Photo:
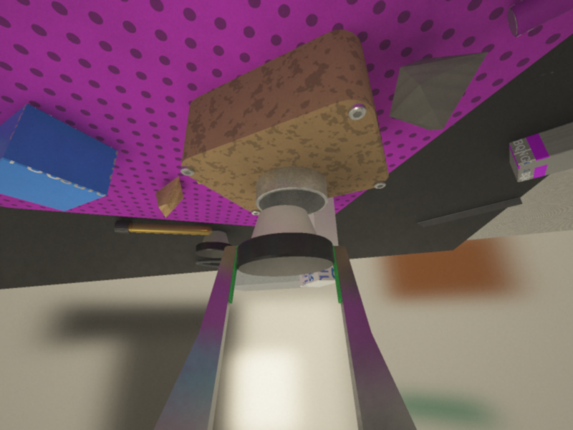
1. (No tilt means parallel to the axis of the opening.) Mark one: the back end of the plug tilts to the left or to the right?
right

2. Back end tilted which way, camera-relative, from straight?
Toward the camera.

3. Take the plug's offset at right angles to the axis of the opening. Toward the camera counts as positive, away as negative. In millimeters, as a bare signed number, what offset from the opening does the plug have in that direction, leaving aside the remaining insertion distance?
-2

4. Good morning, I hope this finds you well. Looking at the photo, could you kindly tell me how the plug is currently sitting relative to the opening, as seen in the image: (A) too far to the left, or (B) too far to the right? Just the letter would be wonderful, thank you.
A

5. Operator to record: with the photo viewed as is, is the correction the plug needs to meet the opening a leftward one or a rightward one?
Rightward

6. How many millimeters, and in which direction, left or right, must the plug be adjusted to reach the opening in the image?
5 mm, right
